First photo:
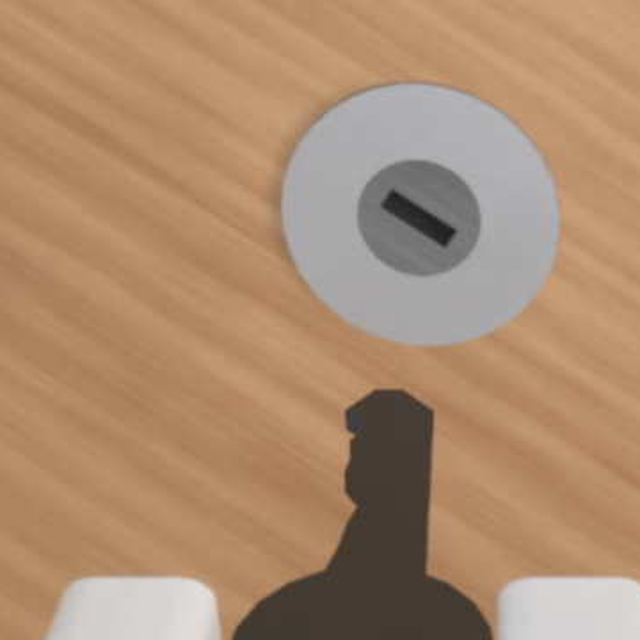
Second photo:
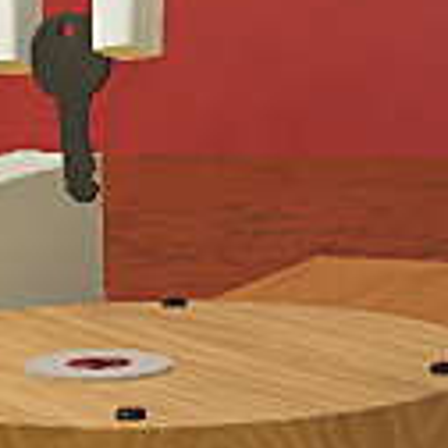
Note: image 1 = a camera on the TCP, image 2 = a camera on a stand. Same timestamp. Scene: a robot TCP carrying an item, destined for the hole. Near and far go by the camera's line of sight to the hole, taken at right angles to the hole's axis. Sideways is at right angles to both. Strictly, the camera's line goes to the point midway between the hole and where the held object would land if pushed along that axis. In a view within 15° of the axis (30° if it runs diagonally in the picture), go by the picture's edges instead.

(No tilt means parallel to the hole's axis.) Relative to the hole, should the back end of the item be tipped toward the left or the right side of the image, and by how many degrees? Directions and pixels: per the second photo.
Toward the right side, 4 degrees
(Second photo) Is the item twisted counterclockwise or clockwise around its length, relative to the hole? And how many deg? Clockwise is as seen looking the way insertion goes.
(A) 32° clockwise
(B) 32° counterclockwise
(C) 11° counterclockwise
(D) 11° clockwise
B
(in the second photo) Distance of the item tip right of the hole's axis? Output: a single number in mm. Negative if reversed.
-2.0
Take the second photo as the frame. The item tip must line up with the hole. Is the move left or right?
Right
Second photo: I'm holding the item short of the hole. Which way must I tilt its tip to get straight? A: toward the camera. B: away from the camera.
B
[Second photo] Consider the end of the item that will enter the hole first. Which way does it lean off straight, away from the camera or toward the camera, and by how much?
Toward the camera, 8°
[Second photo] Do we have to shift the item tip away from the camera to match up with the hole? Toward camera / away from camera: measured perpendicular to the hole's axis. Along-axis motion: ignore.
No
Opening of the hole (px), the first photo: [418, 218]
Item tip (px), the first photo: [389, 398]
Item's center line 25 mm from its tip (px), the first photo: [367, 612]
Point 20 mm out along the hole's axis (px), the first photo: [383, 301]
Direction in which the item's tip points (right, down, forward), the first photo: [0.00, -0.34, 0.94]
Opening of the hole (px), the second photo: [99, 363]
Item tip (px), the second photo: [86, 202]
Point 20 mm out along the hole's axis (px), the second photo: [97, 270]
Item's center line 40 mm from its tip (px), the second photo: [67, 15]
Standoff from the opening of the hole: 34.1 mm
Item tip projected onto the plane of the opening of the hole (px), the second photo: [89, 360]
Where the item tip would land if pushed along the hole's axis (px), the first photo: [448, 236]
